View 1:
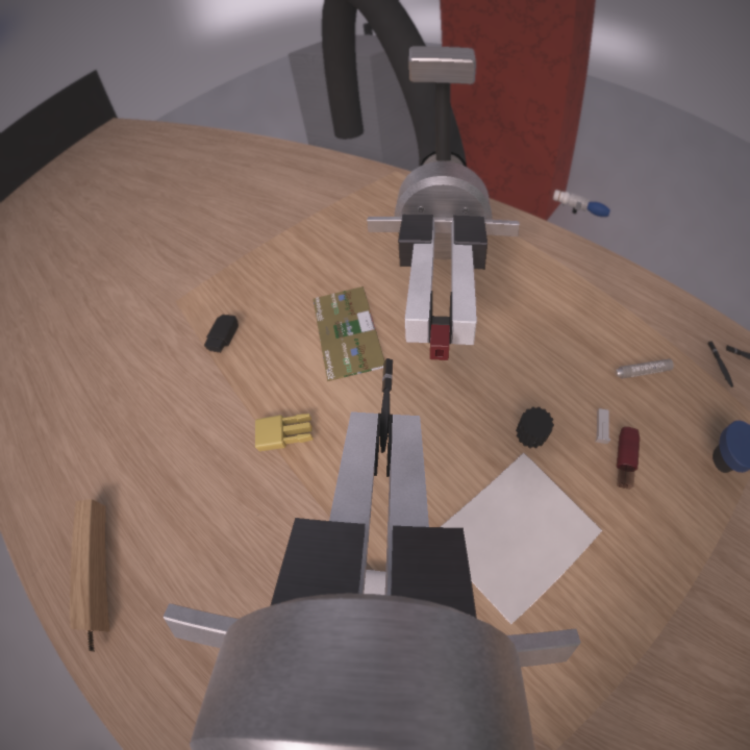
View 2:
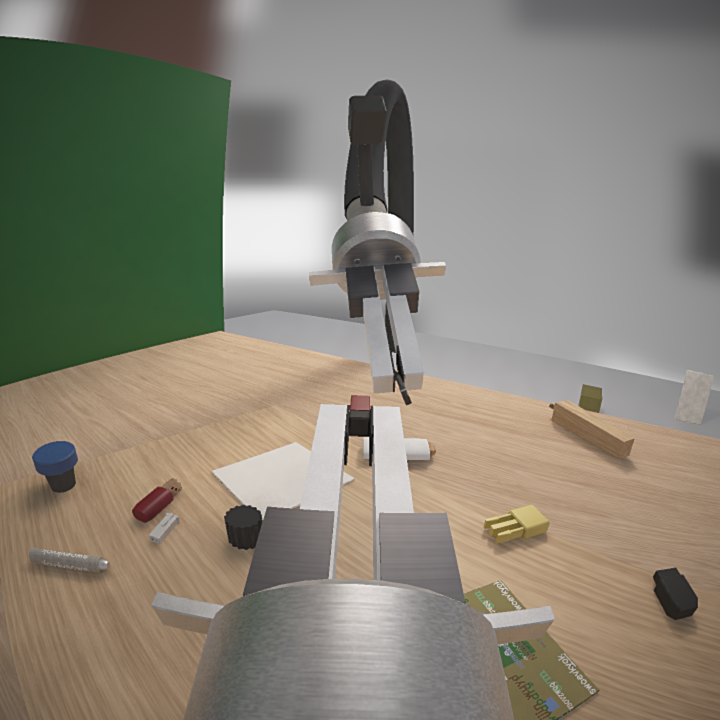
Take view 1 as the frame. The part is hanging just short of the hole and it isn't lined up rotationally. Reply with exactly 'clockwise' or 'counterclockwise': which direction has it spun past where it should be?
clockwise
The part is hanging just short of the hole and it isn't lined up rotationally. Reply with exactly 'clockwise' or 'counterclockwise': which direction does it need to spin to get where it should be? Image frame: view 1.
counterclockwise
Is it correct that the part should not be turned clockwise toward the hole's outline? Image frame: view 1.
Yes
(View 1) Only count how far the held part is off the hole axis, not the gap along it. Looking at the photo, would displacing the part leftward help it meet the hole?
No
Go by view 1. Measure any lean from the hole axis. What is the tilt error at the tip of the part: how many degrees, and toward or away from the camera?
6.5° toward the camera
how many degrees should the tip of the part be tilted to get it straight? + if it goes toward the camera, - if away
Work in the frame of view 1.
-6.5°
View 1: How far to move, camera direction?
2.8 mm toward the camera.
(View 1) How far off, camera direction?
2.8 mm too far from the camera.
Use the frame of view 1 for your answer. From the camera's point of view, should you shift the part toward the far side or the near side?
The near side
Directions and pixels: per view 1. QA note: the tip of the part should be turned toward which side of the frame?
Right
